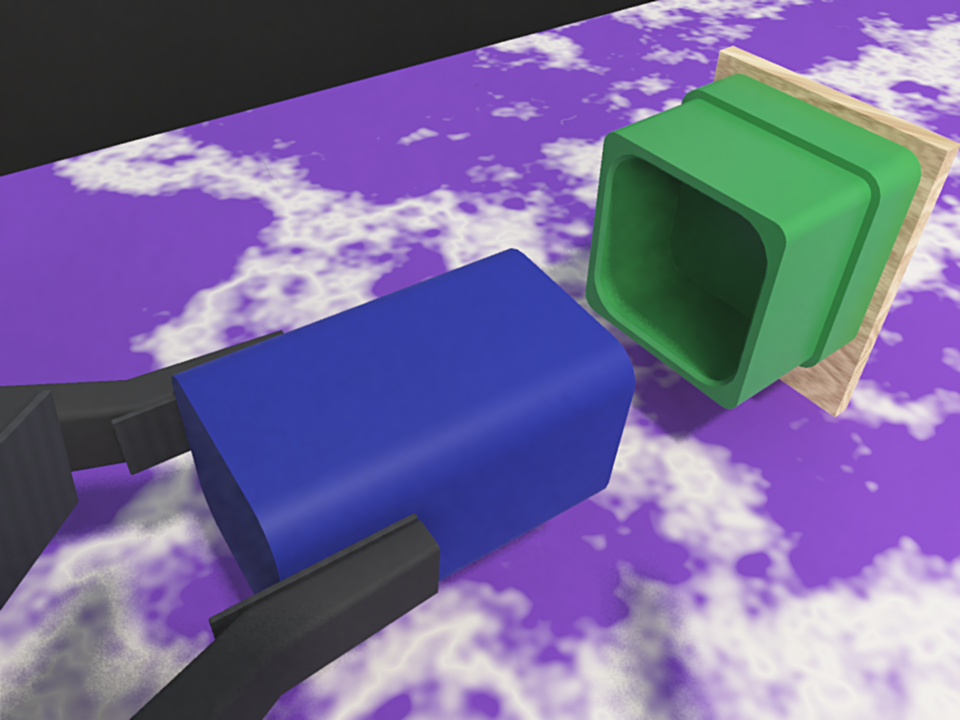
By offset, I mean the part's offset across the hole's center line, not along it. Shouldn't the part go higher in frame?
Yes

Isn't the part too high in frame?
No

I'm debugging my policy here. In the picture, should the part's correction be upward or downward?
Upward

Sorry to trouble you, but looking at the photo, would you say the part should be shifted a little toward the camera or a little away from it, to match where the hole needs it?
away

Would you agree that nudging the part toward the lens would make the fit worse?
Yes

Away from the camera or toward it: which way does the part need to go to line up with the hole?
away

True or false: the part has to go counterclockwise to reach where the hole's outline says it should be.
True.

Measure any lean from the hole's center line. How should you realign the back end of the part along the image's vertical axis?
Tilt it down

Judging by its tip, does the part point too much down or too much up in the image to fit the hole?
down

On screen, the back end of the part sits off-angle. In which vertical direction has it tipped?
Up
